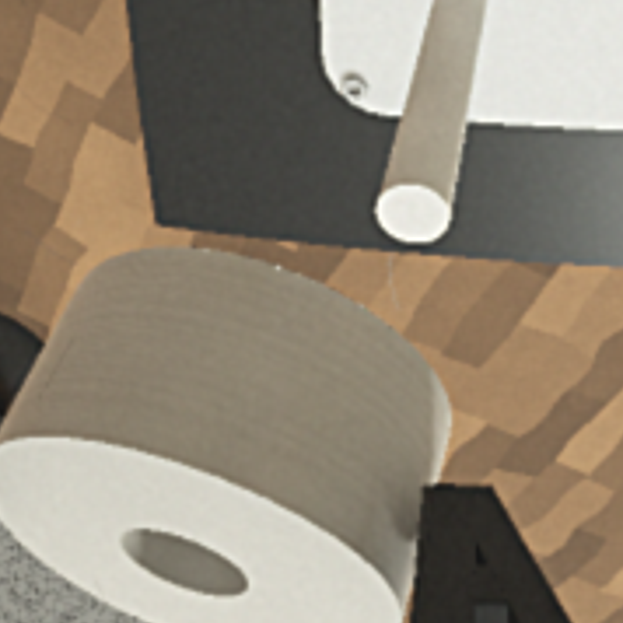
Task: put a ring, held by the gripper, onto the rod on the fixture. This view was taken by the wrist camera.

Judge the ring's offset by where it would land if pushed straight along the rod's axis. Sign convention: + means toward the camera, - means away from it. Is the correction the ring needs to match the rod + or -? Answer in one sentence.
The correction is -.

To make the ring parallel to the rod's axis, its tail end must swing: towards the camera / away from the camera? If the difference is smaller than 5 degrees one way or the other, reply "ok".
Towards

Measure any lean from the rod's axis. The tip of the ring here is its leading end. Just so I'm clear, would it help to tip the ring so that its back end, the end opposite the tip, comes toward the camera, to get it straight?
Yes

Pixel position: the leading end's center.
(256, 378)

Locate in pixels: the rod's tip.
(412, 214)

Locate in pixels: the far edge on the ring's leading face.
(241, 466)

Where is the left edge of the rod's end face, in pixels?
(377, 204)

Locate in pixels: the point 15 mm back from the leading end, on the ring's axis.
(199, 522)

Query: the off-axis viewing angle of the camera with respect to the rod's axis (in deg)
38.4 degrees

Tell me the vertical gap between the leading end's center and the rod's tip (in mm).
34.8 mm

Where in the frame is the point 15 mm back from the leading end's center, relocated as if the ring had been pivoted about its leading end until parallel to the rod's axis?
(213, 509)

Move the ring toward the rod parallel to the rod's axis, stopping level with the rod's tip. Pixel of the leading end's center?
(332, 153)
